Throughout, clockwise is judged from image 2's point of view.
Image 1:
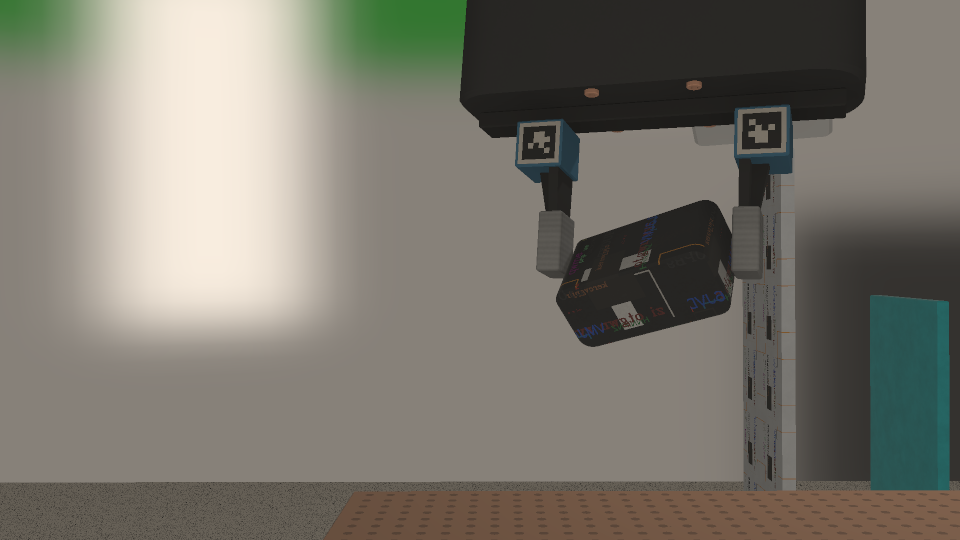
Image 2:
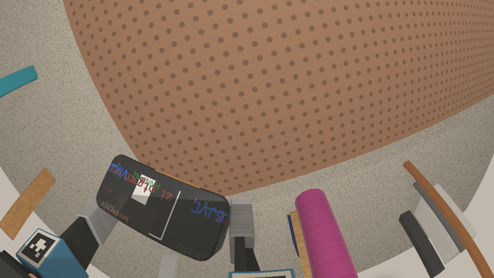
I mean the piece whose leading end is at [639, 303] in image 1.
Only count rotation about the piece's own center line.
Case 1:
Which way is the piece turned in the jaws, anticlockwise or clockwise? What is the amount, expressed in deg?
Clockwise, 18.9°
